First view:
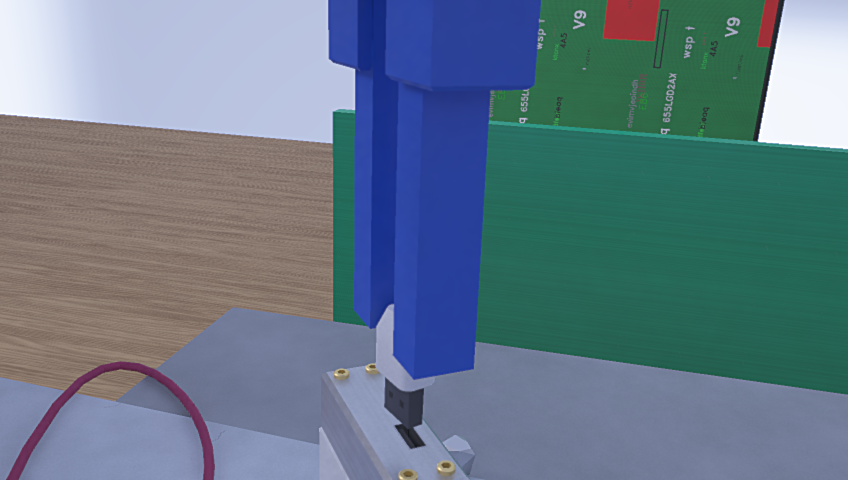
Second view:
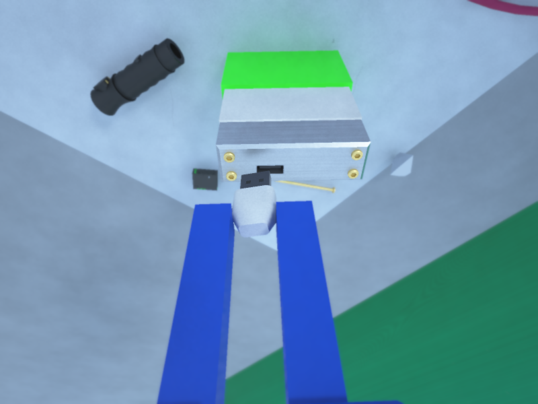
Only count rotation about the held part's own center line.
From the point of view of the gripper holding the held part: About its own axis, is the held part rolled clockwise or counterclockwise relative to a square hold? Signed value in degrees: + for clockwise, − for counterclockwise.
-10
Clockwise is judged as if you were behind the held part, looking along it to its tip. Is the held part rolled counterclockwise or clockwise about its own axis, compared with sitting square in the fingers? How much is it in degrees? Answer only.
10° counterclockwise
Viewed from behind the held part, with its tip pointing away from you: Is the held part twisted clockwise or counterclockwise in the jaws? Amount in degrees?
10° counterclockwise
